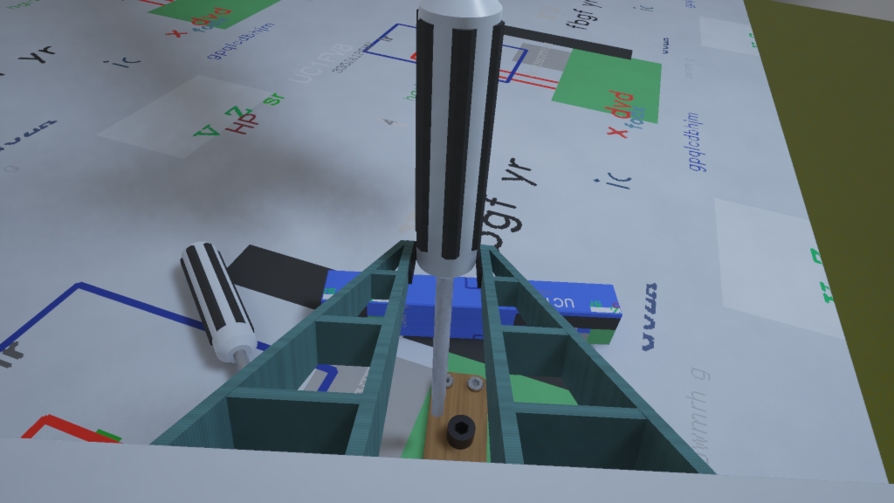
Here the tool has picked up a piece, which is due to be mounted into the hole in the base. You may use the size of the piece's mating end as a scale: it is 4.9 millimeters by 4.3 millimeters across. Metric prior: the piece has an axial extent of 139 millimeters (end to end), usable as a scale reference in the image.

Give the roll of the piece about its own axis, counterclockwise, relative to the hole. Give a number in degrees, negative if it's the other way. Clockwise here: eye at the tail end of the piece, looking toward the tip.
+2

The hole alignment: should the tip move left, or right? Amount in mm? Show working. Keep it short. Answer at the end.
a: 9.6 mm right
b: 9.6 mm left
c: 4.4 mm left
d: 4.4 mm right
Tip at (437, 412), hole at (461, 427)
Gap along the axis ≈ 11.5 mm
Pushed straight in, it lands at (435, 428)
Its miss has a component of 25.6 px left
Scale that way ≈ 2.68 px/mm
Offset = 25.6 / 2.68 = 9.6 mm
Answer: a

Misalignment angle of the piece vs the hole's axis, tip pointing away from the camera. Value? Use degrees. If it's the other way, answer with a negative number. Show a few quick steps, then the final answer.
Tip at (437, 412)
50 mm back along its center line: (442, 315)
If it were straight, that would be at (447, 321)
The difference has a component of 5.6 px away from the camera
At about 2.61 px/mm, that's 5.6 / 2.61 = 2.1 mm
Its tail end leans asin(2.1 / 50) = 2° that way, so its tip points toward the camera
Answer: -2

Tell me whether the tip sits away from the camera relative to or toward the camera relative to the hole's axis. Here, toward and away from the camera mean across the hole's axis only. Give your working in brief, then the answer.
Tip at (437, 412), hole at (461, 427)
Gap along the axis ≈ 11.5 mm
Pushed straight in, it lands at (435, 428)
Its miss has a component of 5.0 px toward the camera
Scale that way ≈ 2.46 px/mm
Offset = 5.0 / 2.46 = 2.0 mm
Answer: Toward
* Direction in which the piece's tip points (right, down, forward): [-0.05, 0.76, 0.64]
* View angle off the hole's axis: 29 degrees
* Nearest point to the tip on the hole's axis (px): (464, 411)
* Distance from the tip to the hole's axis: 9.8 mm
